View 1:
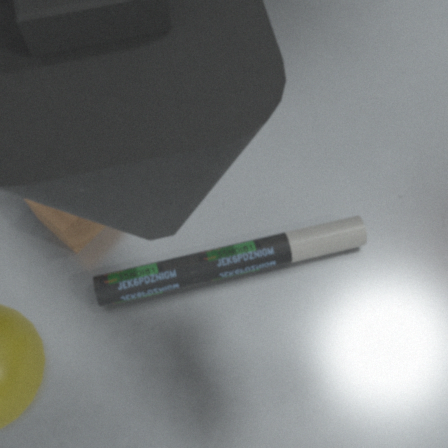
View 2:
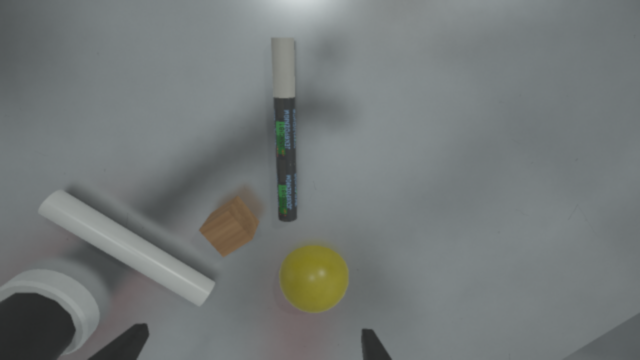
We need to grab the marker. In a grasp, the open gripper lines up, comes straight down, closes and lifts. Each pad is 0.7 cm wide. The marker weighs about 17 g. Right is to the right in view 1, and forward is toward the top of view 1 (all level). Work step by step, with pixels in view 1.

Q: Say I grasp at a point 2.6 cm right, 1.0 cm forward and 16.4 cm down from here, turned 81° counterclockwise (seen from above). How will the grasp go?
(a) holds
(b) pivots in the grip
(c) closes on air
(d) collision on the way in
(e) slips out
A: Open fingertips: (160, 272) and (303, 261)
Their height above the table: 1.0 cm
Way in: a finger hits the marker at (159, 271).
Answer: d
